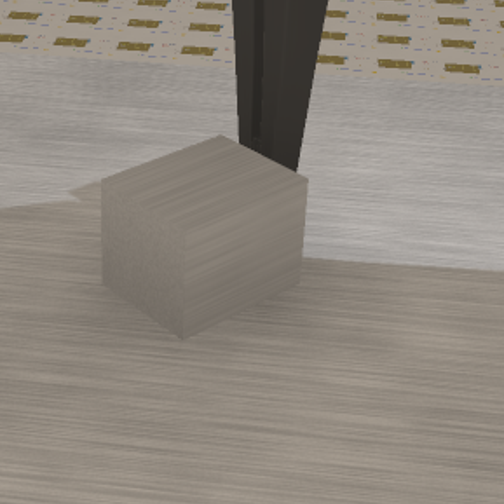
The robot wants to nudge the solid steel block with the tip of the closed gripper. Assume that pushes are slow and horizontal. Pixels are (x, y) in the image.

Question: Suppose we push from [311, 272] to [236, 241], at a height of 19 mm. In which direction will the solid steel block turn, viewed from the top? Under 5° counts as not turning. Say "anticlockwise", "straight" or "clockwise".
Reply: straight
